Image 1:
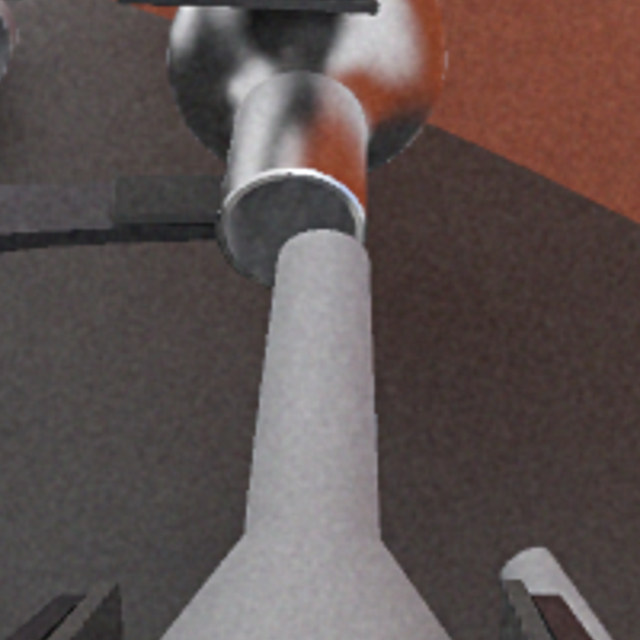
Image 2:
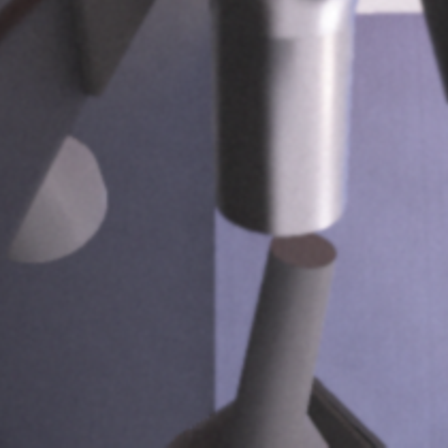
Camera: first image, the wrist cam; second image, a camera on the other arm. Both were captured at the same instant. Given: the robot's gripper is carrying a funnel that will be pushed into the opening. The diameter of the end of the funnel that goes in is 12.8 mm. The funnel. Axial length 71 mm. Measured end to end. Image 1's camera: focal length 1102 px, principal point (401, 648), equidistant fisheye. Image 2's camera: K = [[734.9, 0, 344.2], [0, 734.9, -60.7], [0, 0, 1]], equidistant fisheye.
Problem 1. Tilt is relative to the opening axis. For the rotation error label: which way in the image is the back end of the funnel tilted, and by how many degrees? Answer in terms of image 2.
Left, 9°
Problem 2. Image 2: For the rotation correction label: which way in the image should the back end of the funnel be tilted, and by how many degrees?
Right, 9°
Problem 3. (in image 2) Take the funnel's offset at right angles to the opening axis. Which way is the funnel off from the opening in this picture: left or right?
right
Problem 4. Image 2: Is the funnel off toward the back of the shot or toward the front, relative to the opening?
Toward the back
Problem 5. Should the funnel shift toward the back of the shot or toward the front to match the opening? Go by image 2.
Toward the front
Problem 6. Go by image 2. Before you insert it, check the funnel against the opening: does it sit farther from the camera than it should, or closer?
Farther
